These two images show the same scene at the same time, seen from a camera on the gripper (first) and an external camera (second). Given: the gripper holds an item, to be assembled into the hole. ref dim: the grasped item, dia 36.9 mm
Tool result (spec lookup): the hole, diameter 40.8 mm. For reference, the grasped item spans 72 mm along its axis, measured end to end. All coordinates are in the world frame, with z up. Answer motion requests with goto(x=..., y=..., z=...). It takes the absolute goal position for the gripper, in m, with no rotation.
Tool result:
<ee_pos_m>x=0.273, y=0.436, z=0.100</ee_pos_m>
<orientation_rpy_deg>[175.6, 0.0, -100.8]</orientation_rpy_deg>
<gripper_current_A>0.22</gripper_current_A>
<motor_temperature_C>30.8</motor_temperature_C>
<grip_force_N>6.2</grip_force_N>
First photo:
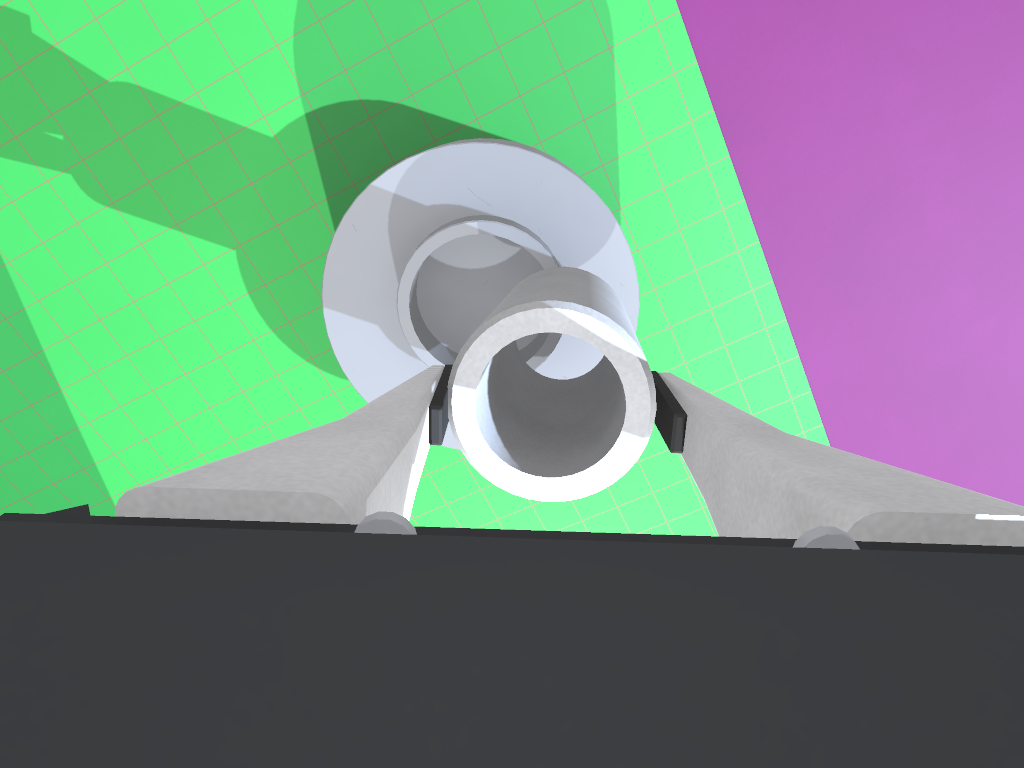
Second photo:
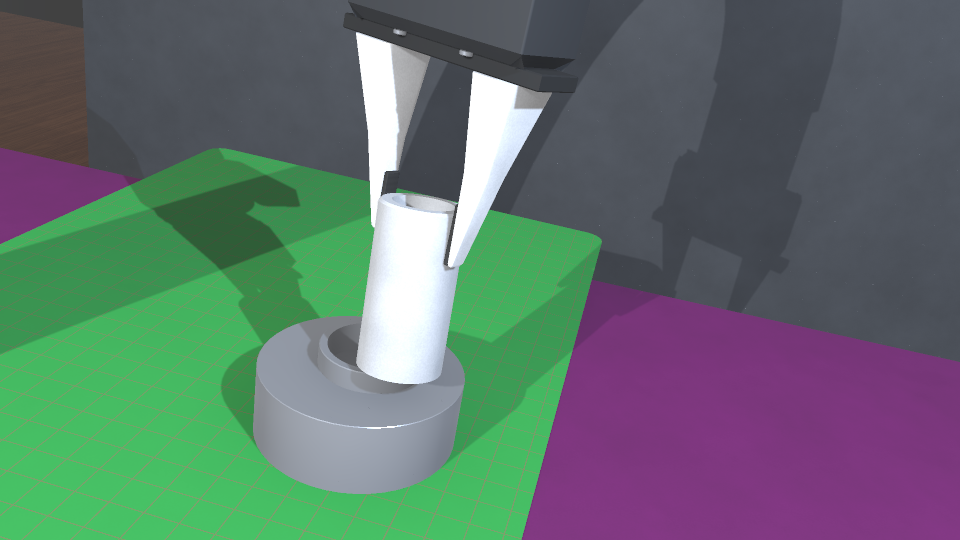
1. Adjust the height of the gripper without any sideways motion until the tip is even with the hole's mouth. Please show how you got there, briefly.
Now at x=0.273, y=0.436, z=0.100
Move by x=0.000, y=0.000, z=-0.003
x: 0.273 + 0.000 = 0.273
y: 0.436 + 0.000 = 0.436
z: 0.100 - 0.003 = 0.097
So: goto(x=0.273, y=0.436, z=0.097)
